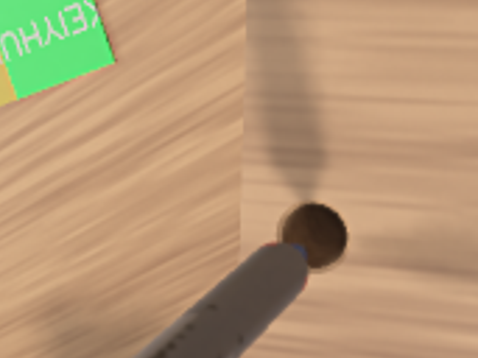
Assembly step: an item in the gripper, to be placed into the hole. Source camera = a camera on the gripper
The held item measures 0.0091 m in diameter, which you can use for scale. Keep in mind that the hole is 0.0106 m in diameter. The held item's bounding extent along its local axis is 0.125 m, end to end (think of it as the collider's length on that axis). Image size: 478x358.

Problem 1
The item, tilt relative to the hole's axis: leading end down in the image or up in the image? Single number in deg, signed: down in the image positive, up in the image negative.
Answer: 0

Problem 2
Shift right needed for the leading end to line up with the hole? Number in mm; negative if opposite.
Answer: -0.2

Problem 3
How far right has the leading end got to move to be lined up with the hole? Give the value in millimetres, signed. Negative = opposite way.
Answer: -0.2

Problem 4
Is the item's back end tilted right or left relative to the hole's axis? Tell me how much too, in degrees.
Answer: 0°

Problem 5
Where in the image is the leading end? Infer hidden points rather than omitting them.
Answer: [303, 248]

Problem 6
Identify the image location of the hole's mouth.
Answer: [313, 237]

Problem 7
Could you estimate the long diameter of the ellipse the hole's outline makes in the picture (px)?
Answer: 67 px

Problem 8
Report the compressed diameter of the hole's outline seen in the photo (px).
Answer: 64 px

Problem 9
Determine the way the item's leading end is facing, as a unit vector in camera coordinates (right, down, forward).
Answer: [0.44, -0.35, 0.83]

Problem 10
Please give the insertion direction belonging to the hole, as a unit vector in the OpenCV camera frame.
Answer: [0.44, -0.35, 0.83]

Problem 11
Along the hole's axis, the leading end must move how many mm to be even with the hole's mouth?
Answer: 6.6 mm

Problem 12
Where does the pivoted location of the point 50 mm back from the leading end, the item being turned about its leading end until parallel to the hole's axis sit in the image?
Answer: [196, 350]

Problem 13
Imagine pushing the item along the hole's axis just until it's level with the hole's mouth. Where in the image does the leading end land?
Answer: [314, 237]
